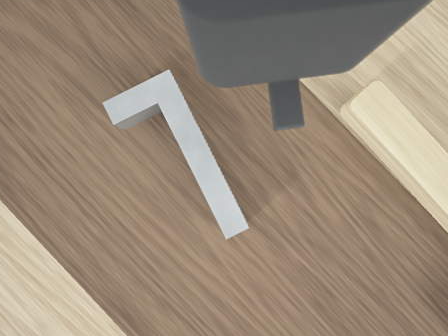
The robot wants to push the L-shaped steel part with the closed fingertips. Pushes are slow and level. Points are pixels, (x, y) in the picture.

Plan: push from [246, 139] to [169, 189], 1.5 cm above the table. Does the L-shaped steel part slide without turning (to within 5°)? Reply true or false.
false
